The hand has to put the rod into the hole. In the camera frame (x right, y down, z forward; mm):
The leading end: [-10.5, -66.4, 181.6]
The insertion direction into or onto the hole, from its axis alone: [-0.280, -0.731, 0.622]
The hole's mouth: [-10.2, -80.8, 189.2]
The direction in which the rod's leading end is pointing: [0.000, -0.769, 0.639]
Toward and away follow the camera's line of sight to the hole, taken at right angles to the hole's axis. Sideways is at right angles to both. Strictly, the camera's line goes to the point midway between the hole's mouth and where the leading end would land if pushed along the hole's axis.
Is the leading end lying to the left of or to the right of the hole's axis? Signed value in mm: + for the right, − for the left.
-6

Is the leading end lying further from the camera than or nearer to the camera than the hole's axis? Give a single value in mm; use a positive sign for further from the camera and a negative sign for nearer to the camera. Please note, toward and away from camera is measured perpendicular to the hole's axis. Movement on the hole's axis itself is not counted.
+1

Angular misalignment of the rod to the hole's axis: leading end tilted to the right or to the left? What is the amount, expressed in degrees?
right, 15°
